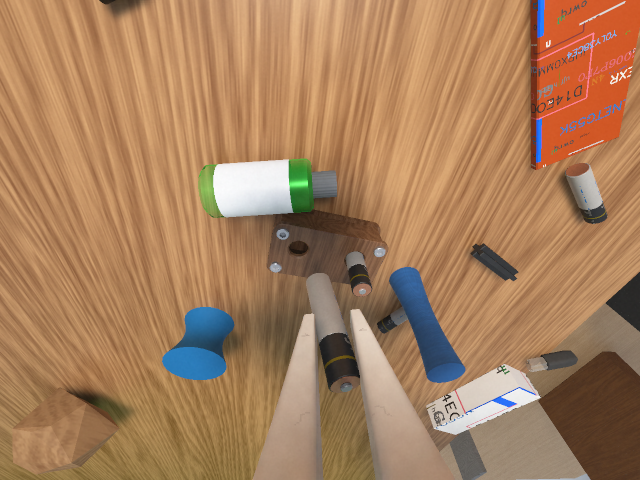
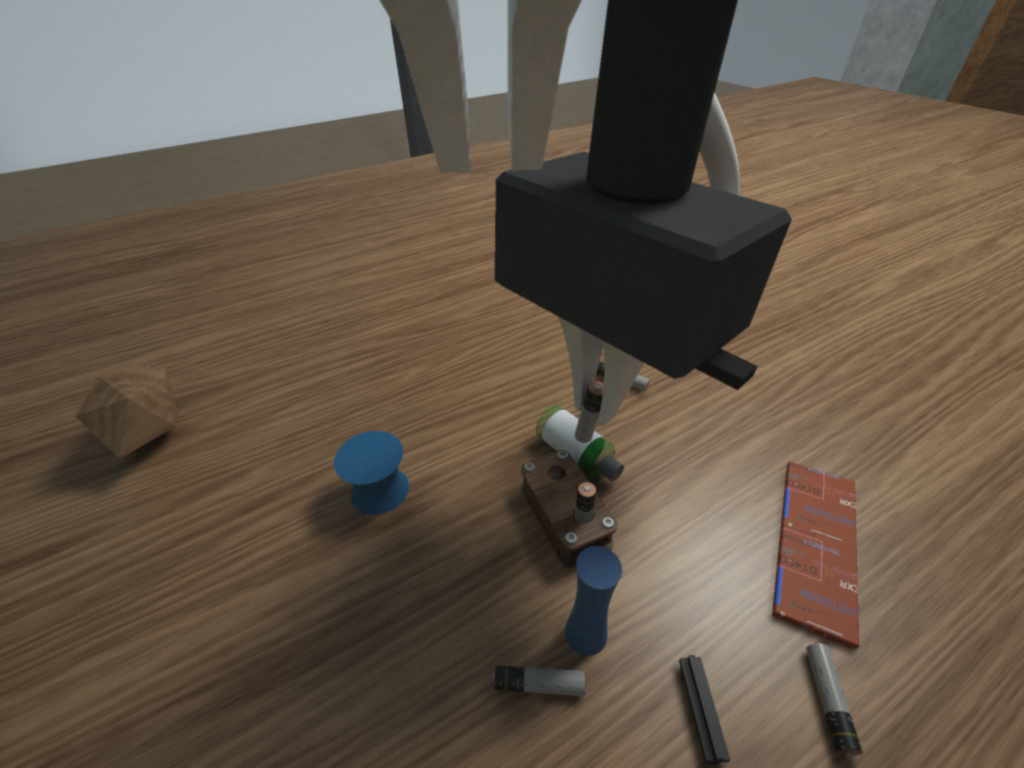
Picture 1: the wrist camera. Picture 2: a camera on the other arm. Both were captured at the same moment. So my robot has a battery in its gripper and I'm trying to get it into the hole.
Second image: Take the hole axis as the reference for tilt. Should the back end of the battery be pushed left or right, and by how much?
Left, 6°
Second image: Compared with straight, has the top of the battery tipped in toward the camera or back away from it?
It has tipped 7 degrees in toward the camera.
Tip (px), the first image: (317, 281)
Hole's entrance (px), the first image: (298, 249)
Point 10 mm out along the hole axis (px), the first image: (298, 261)
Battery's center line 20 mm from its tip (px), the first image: (327, 319)
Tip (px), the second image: (583, 435)
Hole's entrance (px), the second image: (557, 472)
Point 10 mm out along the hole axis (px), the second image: (557, 462)
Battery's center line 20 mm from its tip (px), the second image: (589, 415)
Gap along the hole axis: 35.6 mm
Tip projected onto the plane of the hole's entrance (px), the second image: (578, 473)
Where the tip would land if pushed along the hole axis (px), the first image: (315, 234)
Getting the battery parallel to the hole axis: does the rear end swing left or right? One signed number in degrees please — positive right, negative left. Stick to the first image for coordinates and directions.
-9
